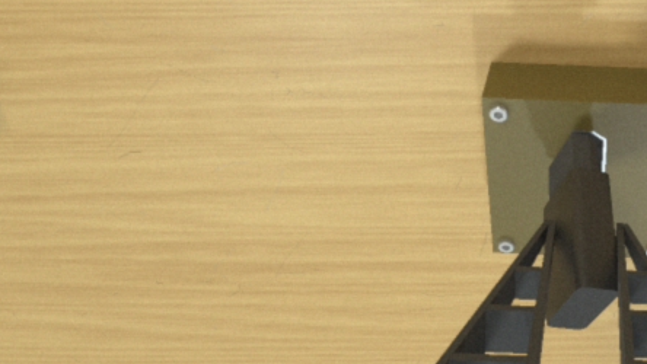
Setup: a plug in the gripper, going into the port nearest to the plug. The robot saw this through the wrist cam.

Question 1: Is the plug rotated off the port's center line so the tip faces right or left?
Left

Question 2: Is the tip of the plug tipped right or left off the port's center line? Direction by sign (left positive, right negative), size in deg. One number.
6

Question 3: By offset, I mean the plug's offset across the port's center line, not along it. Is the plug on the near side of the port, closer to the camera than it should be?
Yes

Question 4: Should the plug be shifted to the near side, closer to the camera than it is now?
No
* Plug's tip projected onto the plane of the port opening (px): (573, 146)
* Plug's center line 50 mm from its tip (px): (581, 308)

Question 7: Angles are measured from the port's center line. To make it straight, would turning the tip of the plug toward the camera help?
No

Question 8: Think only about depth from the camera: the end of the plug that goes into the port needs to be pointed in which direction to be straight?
Away from the camera
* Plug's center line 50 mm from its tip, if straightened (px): (563, 291)
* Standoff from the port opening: 2.9 mm
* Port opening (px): (587, 155)

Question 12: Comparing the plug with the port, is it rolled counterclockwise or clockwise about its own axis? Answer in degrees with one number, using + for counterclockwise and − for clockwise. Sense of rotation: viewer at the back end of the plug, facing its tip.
-22
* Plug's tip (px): (573, 152)
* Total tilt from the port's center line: 12 degrees
